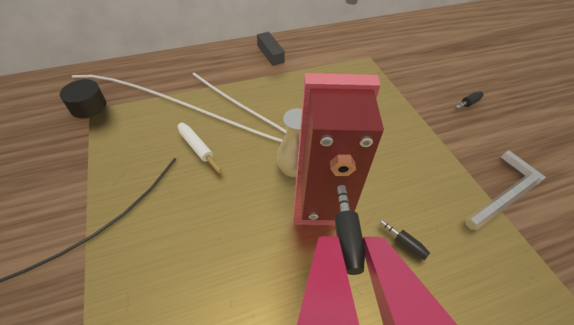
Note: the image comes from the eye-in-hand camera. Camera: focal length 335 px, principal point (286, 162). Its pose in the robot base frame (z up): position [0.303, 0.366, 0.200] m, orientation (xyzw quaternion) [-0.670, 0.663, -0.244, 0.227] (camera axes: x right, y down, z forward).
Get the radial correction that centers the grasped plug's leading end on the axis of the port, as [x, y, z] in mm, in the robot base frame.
[0.0, -0.7, 4.6]

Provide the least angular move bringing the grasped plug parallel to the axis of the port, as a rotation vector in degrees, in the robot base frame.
[0, -2, -2]

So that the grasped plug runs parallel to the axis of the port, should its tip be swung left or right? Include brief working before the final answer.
Tip at (341, 186)
30 mm back along its center line: (352, 257)
If it were straight, that would be at (350, 258)
The difference has a component of 3.0 px right
At about 2.97 px/mm, that's 3.0 / 2.97 = 1.0 mm
Its rear end leans asin(1.0 / 30) = 2° that way, so its tip points left
So: right

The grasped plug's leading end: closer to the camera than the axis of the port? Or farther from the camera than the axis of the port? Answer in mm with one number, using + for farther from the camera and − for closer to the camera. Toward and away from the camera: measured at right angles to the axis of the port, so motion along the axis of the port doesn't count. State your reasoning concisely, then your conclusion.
Tip at (341, 186), port at (343, 169)
Gap along the axis ≈ 5.1 mm
Pushed straight in, it lands at (340, 176)
Its miss has a component of 6.5 px farther from the camera
Scale that way ≈ 1.48 px/mm
Offset = 6.5 / 1.48 = 4.4 mm
So: 4.4

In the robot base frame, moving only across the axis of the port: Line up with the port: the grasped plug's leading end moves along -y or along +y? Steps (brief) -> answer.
Move right ≈ 1.7 mm, along [0.00, -0.97, 0.23]
Move farther from the camera ≈ -4.4 mm, along [0.00, -0.23, -0.97]
y: 1.7 × -0.97 + -4.4 × -0.23 = -0.6 mm
So: -y

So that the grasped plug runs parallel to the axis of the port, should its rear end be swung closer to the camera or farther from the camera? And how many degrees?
1° farther

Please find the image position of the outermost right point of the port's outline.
(348, 168)

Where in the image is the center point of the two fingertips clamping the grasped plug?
(350, 240)

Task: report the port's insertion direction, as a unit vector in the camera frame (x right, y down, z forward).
[0.00, -0.78, 0.63]

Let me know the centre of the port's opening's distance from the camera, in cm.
13.5 cm

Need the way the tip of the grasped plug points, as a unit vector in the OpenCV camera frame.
[-0.03, -0.76, 0.65]

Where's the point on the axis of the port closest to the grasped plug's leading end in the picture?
(344, 179)

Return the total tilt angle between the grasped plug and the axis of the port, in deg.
2
